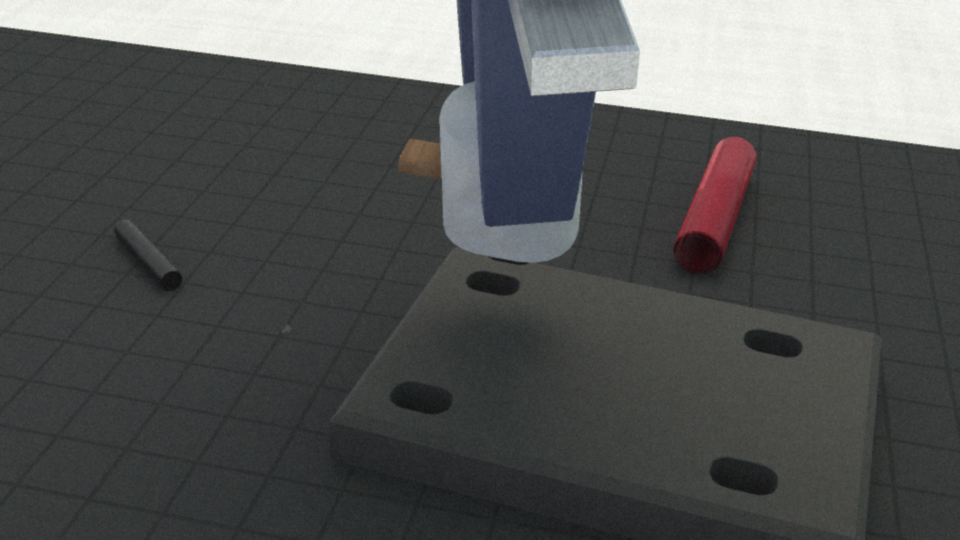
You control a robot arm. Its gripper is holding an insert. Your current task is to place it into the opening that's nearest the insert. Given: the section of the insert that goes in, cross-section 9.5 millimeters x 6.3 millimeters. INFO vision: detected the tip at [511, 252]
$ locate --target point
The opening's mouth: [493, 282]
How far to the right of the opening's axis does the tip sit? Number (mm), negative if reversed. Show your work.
Tip at [511, 252], opening at [493, 282]
Gap along the axis ≈ 12.5 mm
Pushed straight in, it lands at [507, 308]
Its miss has a component of 15.8 px to the right
Scale that way ≈ 5.11 px/mm
Offset = 15.8 / 5.11 = 3.1 mm
Final answer: +3.1
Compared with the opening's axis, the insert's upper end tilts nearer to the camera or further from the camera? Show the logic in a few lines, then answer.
If it were straight, the insert would be seen about 59° from end-on
It's seen about 47° from end-on
Its upper end leans 59 - 47 = 12° nearer to the camera, so its tip points further from the camera
Final answer: nearer
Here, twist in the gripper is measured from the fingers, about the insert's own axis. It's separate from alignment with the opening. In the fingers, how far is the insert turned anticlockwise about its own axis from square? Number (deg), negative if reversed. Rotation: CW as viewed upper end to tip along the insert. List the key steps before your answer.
Across its tip, its midline runs from [487, 248] to [534, 256]
Square in the fingers, that would run from [487, 254] to [534, 250]
So it's rolled about 22° clockwise
Final answer: -22
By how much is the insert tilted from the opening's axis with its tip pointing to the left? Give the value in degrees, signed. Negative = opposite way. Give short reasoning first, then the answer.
Tip at [511, 252]
10 mm back along its center line: [511, 211]
If it were straight, that would be at [514, 205]
The difference has a component of 2.1 px to the left
At about 5.5 px/mm, that's 2.1 / 5.5 = 0.4 mm
Its upper end leans asin(0.4 / 10) = 2° that way, so its tip points to the right
Final answer: -2
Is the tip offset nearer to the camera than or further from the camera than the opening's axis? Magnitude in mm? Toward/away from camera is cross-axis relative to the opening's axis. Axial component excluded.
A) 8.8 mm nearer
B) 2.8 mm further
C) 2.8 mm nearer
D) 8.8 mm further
A
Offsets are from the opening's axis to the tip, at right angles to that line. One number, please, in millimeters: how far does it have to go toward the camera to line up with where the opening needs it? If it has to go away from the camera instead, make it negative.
-8.8 mm
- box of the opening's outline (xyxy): [466, 270, 520, 295]
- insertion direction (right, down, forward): [-0.04, 0.85, 0.52]
